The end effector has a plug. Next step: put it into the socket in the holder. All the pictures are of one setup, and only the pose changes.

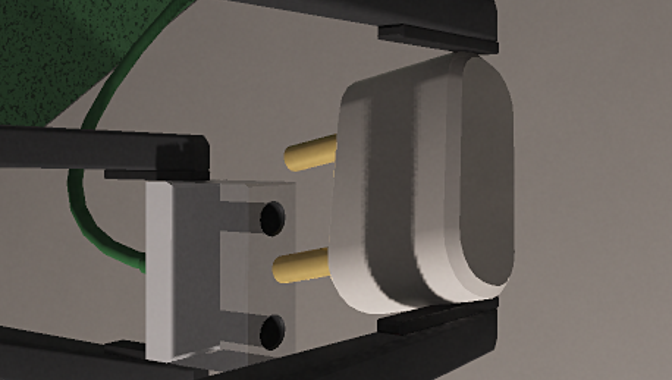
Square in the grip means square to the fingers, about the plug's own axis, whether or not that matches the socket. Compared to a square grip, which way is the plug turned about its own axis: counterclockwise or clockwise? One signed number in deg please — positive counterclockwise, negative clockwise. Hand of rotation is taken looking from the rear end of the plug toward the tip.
-19.7
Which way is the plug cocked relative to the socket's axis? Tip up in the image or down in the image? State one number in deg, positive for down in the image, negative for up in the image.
+11.5
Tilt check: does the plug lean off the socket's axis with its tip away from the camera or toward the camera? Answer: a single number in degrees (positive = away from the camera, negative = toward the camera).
+1.9
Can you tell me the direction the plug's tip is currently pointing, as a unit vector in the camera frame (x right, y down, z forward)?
[-0.86, 0.20, 0.47]
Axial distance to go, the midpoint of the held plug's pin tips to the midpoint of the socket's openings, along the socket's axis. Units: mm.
4.4 mm

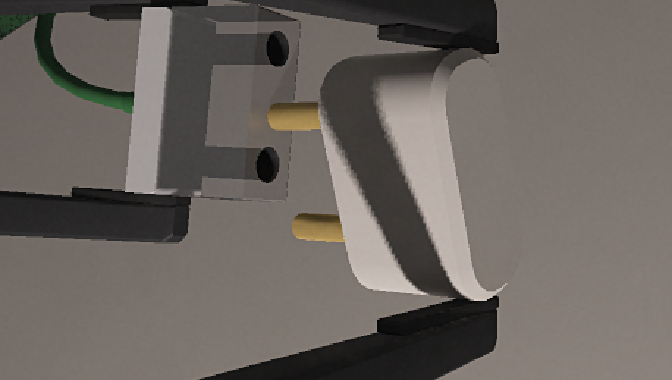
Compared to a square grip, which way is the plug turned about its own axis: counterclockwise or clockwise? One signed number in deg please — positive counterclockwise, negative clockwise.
+16.8
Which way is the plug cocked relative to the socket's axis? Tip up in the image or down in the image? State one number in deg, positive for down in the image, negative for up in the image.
+2.0
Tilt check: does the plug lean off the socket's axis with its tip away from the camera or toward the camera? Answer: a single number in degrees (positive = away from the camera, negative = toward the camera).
+8.7
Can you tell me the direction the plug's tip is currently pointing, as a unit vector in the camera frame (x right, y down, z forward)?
[-0.86, 0.00, 0.51]
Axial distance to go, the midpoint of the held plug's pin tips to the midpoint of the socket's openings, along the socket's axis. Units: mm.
1.2 mm

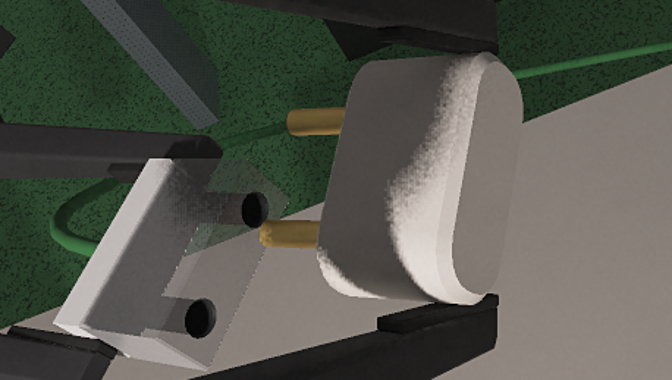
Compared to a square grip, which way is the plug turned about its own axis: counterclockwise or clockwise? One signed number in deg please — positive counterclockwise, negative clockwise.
-20.6
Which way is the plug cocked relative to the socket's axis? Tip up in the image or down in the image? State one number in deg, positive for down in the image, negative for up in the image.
+1.1
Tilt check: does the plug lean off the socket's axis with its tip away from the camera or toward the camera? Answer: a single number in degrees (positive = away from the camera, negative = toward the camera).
-2.4
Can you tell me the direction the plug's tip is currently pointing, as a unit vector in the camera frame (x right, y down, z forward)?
[-0.89, 0.02, 0.46]
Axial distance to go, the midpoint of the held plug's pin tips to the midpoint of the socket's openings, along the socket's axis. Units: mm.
2.1 mm

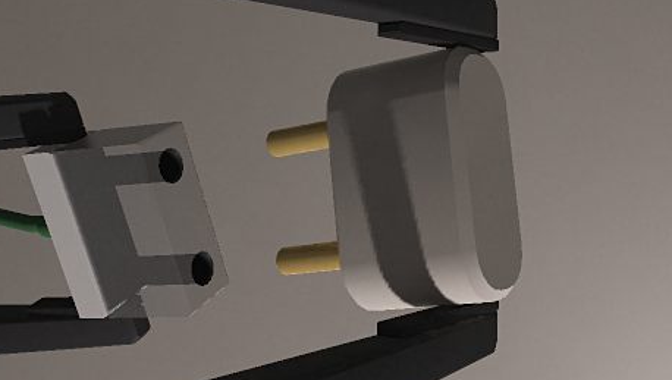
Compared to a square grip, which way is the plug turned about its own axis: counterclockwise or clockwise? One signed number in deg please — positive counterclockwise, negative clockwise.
-2.4
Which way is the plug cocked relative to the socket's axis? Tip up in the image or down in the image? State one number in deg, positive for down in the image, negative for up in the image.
+3.6
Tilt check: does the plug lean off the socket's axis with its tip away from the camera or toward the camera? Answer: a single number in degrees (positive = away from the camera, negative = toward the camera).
+7.2
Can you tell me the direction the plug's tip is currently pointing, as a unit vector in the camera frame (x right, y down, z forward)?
[-0.89, 0.14, 0.43]
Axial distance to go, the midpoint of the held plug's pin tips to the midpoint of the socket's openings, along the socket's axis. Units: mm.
18.9 mm

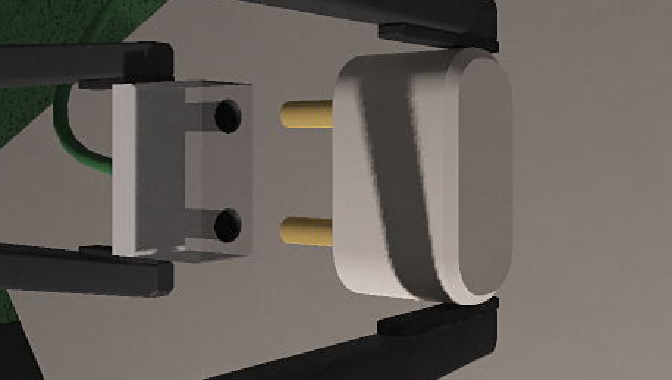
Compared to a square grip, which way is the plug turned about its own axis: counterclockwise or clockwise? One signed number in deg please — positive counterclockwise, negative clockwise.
0.0
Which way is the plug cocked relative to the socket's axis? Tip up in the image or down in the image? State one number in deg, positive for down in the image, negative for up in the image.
0.0
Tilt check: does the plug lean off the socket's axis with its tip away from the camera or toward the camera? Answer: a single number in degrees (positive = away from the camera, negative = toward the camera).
0.0
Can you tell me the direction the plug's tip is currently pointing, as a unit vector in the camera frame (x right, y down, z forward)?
[-0.86, 0.00, 0.51]
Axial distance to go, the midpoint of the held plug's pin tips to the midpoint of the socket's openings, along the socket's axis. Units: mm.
14.2 mm

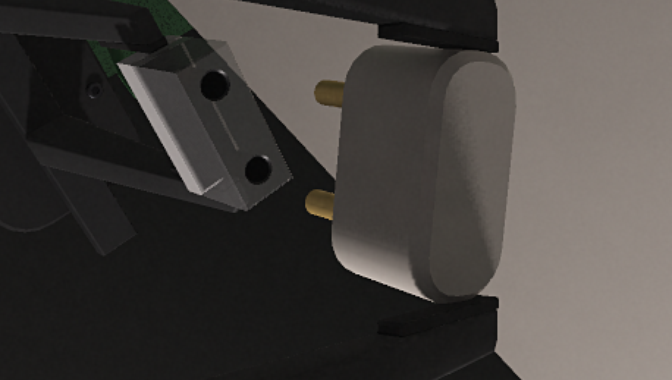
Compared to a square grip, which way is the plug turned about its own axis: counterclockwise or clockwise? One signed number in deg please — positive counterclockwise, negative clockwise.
-0.9
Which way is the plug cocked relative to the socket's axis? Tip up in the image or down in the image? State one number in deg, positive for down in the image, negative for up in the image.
+0.8
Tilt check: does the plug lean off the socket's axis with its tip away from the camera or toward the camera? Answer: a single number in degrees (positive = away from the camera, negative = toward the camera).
+0.9
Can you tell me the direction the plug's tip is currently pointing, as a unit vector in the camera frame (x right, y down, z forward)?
[-0.72, -0.12, 0.69]
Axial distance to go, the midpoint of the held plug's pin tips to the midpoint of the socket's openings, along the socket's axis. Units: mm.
23.8 mm

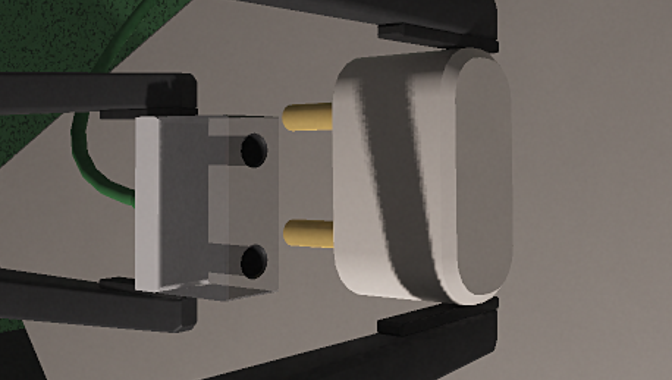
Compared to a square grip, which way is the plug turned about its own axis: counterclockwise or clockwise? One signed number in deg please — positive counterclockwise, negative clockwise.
0.0
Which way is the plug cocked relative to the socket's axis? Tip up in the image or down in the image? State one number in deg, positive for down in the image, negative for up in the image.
+0.7
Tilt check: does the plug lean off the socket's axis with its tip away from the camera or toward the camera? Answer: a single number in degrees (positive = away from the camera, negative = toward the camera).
+1.3
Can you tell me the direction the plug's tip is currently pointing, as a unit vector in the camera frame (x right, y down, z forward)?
[-0.85, 0.02, 0.53]
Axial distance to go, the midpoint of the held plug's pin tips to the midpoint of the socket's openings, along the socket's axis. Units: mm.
8.3 mm

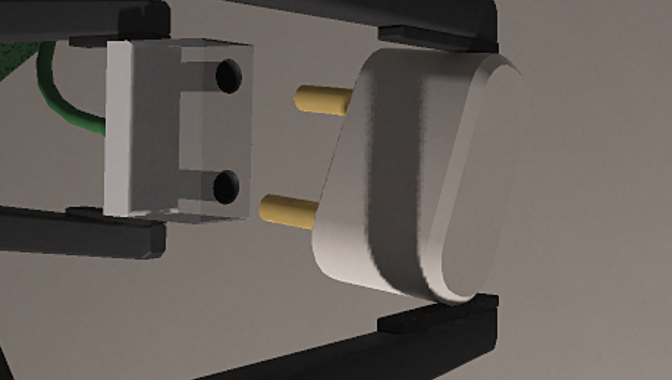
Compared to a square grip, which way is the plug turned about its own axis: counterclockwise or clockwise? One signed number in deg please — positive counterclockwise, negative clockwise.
-18.8
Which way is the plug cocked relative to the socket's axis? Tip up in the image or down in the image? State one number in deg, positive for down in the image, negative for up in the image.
-4.0
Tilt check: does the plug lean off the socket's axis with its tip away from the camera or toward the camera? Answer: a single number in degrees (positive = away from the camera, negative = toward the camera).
+0.8
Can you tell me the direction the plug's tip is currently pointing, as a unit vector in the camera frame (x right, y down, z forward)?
[-0.87, -0.10, 0.48]
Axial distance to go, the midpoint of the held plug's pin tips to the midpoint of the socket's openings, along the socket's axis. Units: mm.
13.1 mm
